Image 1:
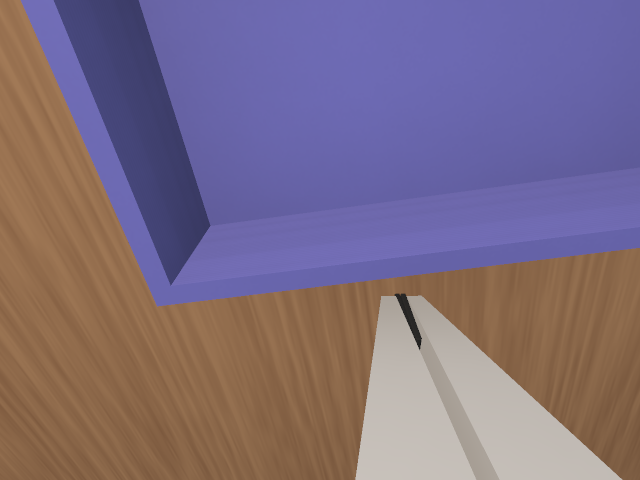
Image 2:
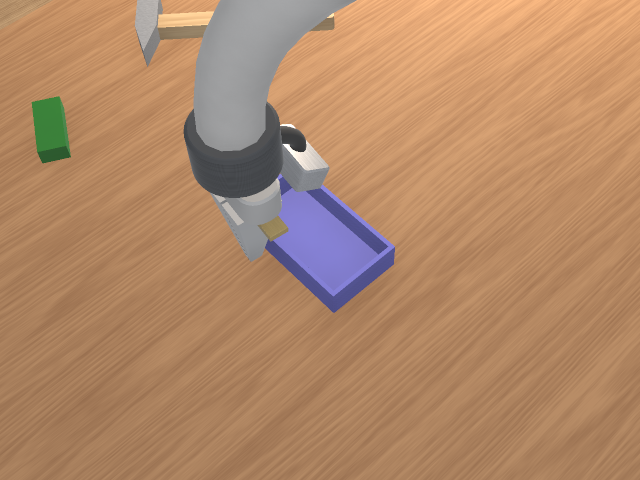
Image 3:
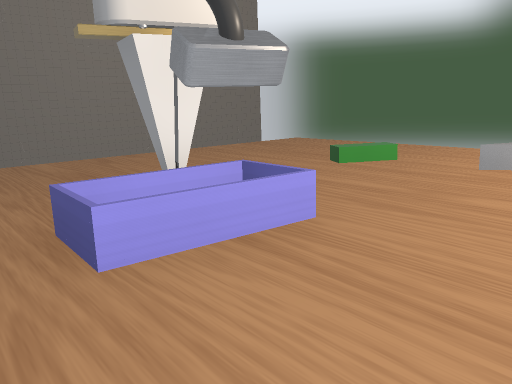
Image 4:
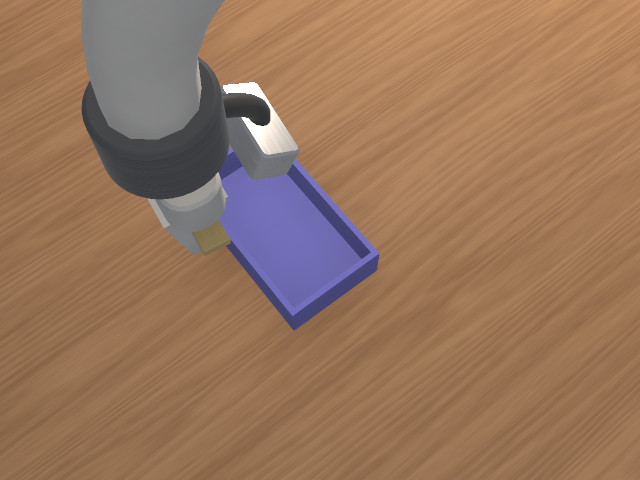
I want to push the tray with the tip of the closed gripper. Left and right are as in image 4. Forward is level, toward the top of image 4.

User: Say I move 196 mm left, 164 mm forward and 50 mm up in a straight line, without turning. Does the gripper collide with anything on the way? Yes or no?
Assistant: No
